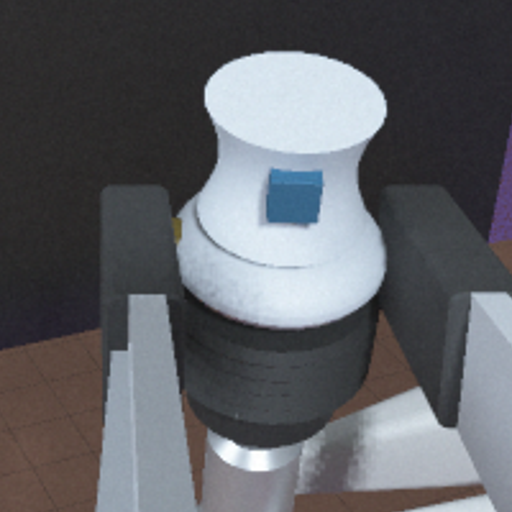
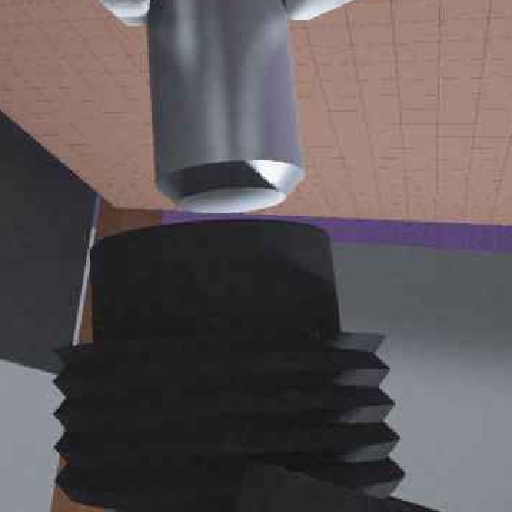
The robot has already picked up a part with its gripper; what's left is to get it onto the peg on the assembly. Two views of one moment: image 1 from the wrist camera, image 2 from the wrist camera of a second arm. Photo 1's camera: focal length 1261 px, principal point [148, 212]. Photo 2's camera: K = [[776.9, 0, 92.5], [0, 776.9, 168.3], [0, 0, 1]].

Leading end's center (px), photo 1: [260, 390]
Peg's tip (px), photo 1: [256, 424]
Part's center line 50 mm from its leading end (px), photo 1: [293, 112]
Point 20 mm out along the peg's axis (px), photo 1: [267, 327]
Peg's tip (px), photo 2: [230, 201]
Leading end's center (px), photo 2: [207, 244]
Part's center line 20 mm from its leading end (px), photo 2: [223, 467]
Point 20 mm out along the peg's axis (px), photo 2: [249, 415]
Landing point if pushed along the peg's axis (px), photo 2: [203, 200]
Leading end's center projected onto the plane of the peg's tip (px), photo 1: [258, 410]
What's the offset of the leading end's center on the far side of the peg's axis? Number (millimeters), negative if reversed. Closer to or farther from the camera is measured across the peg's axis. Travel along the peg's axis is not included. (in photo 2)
-1.1
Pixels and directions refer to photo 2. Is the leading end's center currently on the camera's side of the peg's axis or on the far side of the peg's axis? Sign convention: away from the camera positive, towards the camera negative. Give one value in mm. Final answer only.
-1.1
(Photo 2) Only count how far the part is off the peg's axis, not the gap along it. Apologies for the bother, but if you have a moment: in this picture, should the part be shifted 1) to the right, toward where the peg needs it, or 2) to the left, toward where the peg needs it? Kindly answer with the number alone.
1
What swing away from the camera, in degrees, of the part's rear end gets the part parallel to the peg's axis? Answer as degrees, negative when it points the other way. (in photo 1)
0
